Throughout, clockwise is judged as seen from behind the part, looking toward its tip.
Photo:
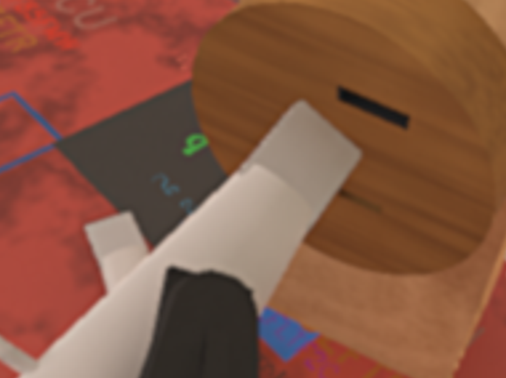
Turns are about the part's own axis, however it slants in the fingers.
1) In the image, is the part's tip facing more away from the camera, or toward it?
away
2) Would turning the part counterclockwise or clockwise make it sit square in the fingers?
clockwise
